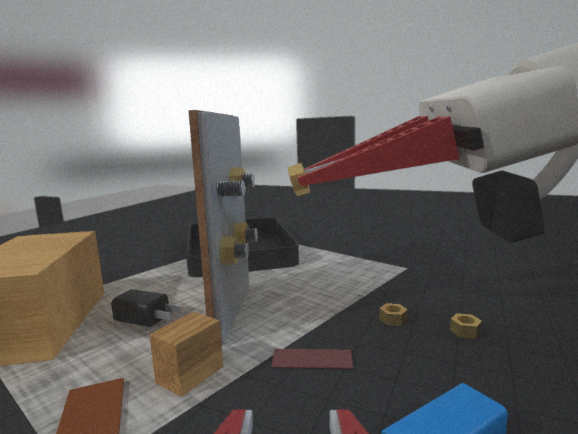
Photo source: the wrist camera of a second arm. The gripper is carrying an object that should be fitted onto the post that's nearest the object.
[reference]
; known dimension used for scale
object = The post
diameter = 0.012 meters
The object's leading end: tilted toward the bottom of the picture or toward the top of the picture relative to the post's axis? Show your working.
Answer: Leading end at (292, 181)
10 mm back along its center line: (305, 177)
If it were straight, that would be at (306, 181)
The difference has a component of 3.9 px toward the top of the picture
At about 1.41 px/mm, that's 3.9 / 1.41 = 2.8 mm
Its rear end leans asin(2.8 / 10) = 16° that way, so its leading end points toward the bottom of the picture
Answer: down
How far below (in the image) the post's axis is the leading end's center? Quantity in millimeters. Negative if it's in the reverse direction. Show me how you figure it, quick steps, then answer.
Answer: Leading end at (292, 181), post at (243, 188)
Gap along the axis ≈ 35.6 mm
Pushed straight on, it lands at (243, 183)
Its miss has a component of 5.3 px toward the top of the picture
Scale that way ≈ 1.39 px/mm
Offset = 5.3 / 1.39 = 3.8 mm
Answer: -3.8
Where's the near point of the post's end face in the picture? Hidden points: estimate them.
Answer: (241, 188)
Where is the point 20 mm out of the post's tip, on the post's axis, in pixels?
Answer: (270, 187)
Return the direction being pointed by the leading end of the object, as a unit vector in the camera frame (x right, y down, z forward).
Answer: [-0.95, 0.29, 0.11]
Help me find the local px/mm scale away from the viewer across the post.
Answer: 0.3
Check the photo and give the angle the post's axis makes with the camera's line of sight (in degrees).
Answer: 79°
